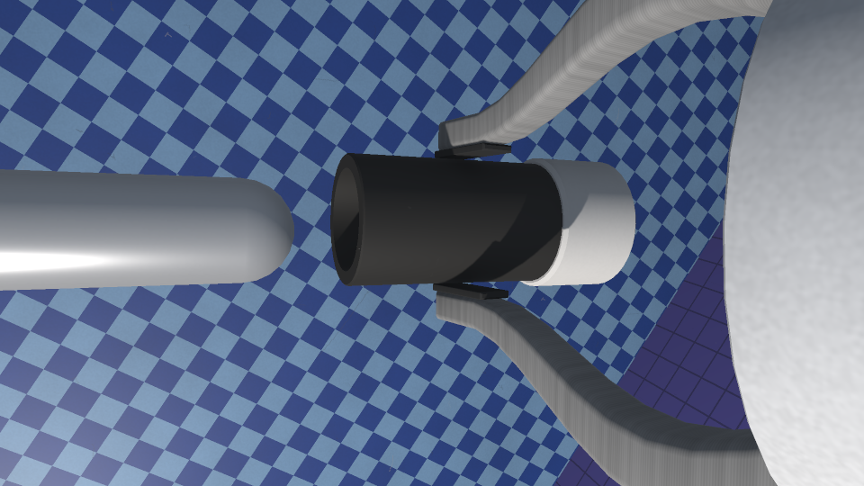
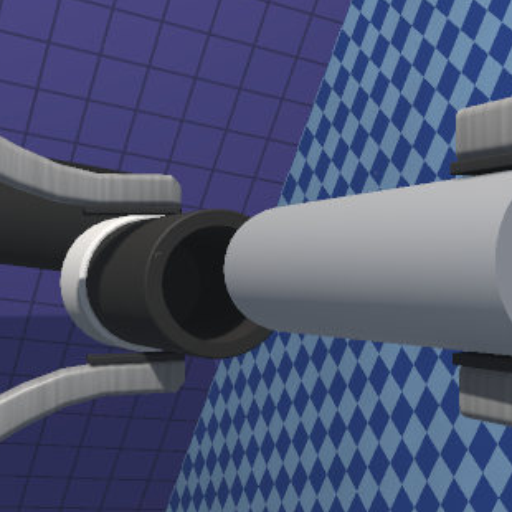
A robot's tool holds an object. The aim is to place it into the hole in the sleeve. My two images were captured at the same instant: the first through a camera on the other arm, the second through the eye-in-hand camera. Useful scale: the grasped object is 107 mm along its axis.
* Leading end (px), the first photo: (292, 230)
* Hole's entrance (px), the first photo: (345, 219)
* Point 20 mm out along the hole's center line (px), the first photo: (259, 218)
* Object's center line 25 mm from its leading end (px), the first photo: (180, 230)
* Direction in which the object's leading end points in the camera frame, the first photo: [0.92, -0.01, 0.40]
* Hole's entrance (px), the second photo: (220, 284)
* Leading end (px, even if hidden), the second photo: (265, 270)
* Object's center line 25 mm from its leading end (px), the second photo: (314, 268)
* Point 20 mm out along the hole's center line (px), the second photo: (254, 284)
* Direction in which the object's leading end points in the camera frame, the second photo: [-0.52, -0.01, 0.86]
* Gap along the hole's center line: 11.6 mm
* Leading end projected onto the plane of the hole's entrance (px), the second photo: (245, 270)
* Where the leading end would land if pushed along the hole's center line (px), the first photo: (339, 230)
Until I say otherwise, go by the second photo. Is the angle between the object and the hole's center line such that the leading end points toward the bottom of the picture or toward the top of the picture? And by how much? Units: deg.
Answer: 0°
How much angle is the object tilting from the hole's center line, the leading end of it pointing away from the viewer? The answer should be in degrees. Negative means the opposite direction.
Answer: 1
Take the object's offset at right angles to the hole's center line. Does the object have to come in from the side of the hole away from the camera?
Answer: Yes
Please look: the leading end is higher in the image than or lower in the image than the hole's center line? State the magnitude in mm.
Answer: 2.9 mm higher
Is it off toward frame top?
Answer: Yes
